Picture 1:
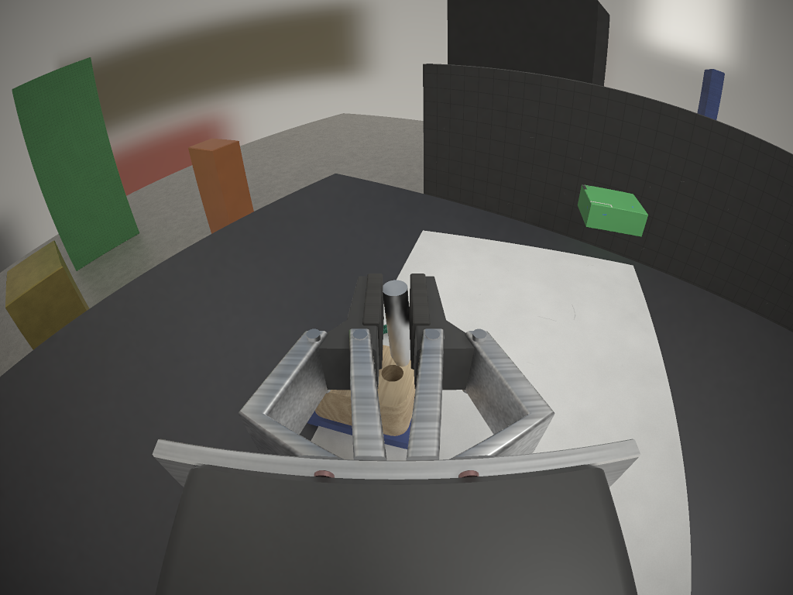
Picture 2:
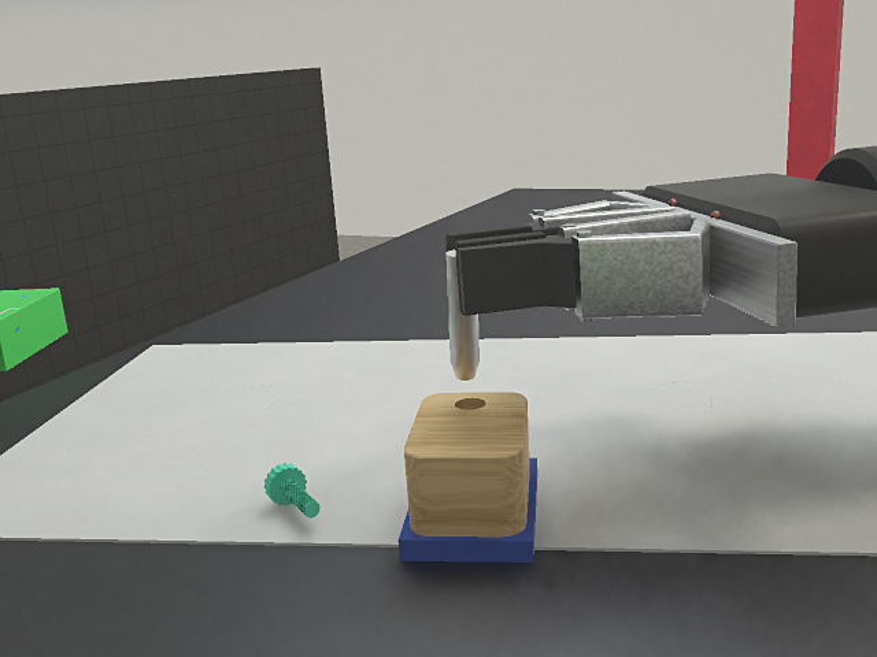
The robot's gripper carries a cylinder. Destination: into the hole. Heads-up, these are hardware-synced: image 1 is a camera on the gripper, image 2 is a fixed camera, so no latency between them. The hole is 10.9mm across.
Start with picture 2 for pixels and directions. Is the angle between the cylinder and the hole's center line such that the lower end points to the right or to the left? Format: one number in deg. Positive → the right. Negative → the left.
-2
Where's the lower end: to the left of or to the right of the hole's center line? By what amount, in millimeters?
Left, 1 mm
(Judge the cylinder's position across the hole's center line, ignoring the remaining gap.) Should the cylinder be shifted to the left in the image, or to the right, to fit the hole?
It should be shifted to the right.
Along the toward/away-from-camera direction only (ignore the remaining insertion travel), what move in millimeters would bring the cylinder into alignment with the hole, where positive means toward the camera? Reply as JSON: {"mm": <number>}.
{"mm": 5}
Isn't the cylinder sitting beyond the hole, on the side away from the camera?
Yes
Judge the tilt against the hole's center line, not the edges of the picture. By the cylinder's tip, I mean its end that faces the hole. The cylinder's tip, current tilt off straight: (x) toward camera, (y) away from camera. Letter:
y
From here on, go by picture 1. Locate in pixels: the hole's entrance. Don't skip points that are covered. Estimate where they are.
(392, 373)
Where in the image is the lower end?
(402, 361)
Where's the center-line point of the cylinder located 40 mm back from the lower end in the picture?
(395, 296)
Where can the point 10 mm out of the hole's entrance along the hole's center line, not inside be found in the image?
(391, 359)
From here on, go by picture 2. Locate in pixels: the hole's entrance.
(470, 403)
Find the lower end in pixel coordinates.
(465, 376)
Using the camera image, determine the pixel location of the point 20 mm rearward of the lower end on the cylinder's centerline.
(463, 322)
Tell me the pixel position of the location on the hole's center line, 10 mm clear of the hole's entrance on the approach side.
(468, 376)
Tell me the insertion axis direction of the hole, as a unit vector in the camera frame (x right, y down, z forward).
[0.07, 0.95, 0.30]
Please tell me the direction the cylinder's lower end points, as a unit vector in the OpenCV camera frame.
[0.04, 0.94, 0.34]
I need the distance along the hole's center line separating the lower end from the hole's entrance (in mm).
8 mm
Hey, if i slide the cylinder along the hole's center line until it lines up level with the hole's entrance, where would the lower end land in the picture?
(466, 398)
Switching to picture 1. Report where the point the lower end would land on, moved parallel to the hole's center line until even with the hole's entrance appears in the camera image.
(402, 372)
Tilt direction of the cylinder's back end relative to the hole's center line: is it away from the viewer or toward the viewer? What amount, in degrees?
Toward, 1°
